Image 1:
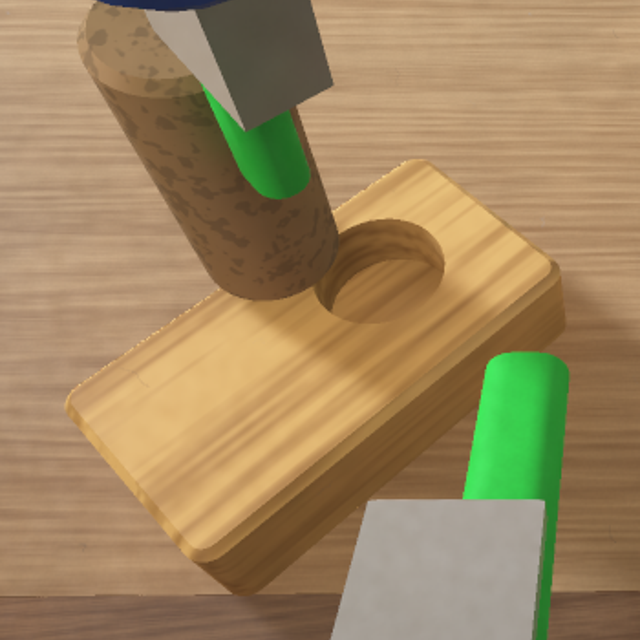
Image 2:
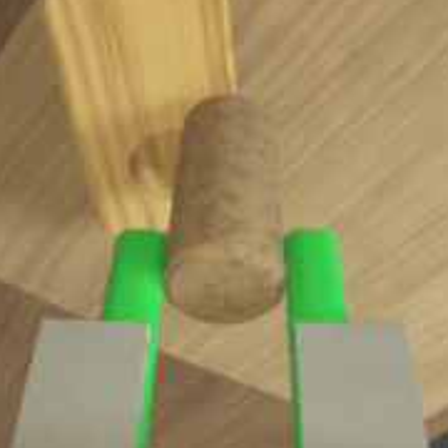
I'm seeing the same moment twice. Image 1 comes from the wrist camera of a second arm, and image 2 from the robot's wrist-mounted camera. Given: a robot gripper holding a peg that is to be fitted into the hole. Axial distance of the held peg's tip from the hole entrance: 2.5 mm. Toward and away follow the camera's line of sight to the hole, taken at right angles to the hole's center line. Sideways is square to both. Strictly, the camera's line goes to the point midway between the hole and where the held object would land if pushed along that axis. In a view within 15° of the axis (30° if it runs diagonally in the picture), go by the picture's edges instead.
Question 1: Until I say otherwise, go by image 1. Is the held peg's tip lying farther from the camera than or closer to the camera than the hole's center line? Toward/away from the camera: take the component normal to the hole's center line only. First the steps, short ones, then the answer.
Image 1: tip at [274, 250], hole at [378, 269]
Image 2: tip at [229, 129], hole at [173, 166]
Let g be the gap along the axis, d the offset away from image 1's camera, and s the offset to the right in image 1
s ≈ -18.9 mm
In image 1 it looks 11.6 mm out along the axis: 0.64 g + 0.77 d + 0.05 s = 11.6
In image 2 it looks 17.7 mm across the axis (right is positive): 0.98 d - 0.19 s = 17.7
Solving: g = 2.3 mm, d = 14.4 mm
Answer: Farther
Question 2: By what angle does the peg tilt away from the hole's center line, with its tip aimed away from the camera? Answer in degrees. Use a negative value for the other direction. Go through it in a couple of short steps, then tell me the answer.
If it were straight, the peg would be seen about 43° from end-on
It's seen about 37° from end-on
Its rear end leans 43 - 37 = 6° closer to the camera, so its tip points farther from the camera
Answer: 6
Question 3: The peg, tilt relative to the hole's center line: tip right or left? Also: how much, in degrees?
Left, 3°
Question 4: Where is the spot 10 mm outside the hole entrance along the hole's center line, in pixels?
[368, 241]
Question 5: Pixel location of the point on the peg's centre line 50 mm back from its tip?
[202, 92]
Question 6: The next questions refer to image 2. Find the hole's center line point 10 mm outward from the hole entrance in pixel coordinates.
[174, 185]
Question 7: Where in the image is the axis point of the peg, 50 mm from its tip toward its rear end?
[225, 243]
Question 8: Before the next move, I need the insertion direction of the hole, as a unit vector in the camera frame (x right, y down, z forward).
[-0.11, -0.68, 0.73]
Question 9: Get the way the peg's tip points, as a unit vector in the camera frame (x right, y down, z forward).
[0.00, -0.69, 0.72]
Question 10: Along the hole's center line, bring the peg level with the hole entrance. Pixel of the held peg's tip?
[228, 125]
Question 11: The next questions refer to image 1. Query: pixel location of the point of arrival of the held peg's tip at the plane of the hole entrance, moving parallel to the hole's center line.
[277, 256]
